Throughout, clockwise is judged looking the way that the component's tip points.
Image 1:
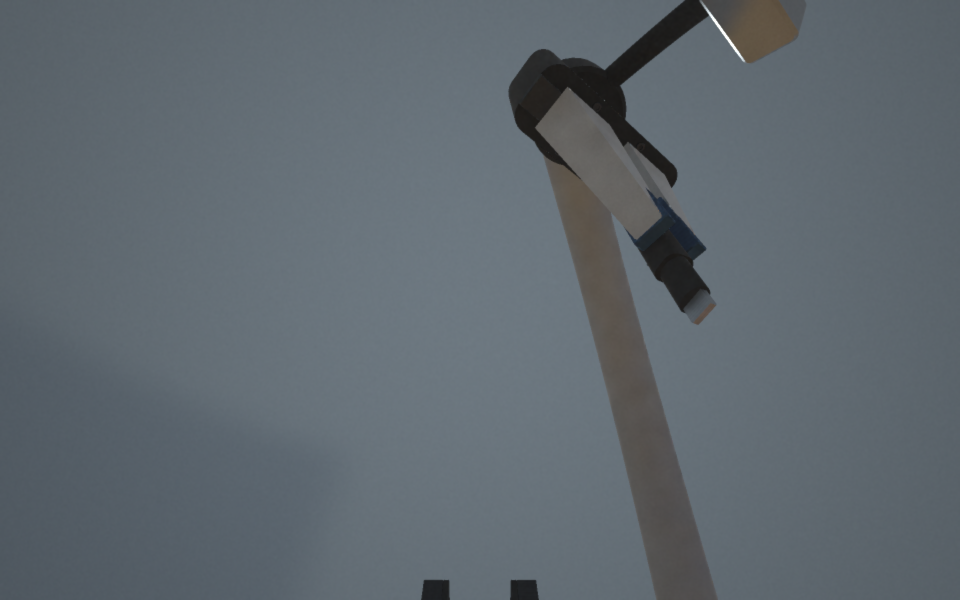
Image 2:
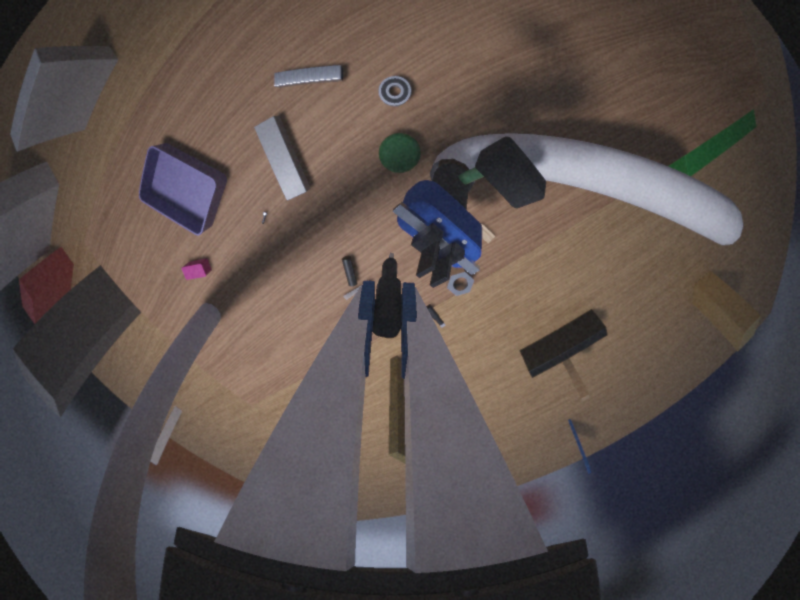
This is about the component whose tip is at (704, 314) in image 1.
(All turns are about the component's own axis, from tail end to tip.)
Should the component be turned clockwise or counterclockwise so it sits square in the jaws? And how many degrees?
Counterclockwise, 15°
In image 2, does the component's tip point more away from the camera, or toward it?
Away
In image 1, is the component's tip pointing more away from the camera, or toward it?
Toward
